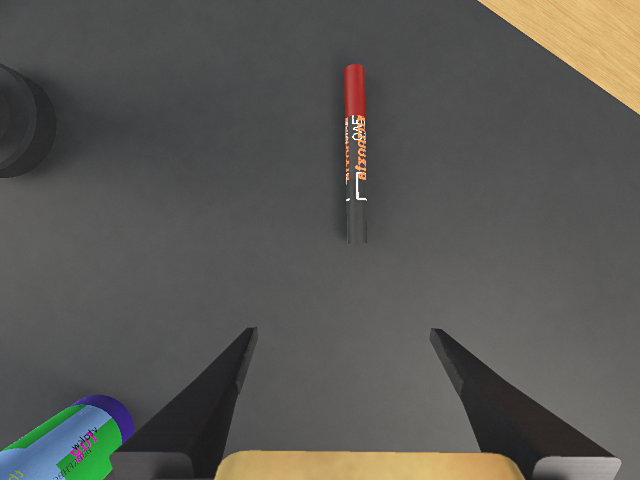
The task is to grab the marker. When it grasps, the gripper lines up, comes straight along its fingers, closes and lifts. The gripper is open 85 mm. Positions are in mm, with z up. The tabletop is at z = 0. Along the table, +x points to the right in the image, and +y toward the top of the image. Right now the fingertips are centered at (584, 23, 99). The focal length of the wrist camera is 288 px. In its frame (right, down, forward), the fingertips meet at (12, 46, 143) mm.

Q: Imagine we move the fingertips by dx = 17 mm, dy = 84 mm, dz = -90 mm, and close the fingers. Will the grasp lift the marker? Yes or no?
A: Yes

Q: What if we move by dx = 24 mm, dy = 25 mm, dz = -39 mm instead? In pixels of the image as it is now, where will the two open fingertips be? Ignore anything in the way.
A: (310, 272) and (445, 273)

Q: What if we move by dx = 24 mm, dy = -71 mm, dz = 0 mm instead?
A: (306, 475) and (479, 477)

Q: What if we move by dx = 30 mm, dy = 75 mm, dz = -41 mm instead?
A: (318, 193) and (453, 193)

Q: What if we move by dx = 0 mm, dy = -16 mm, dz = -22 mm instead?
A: (266, 348) and (415, 349)

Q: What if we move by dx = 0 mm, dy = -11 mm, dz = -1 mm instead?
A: (258, 352) and (429, 354)

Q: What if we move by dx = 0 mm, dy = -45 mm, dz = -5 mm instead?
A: (260, 416) and (426, 418)

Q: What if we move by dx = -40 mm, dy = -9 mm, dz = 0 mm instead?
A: (178, 349) and (349, 350)

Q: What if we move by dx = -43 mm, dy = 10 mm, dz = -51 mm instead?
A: (210, 293) and (336, 294)
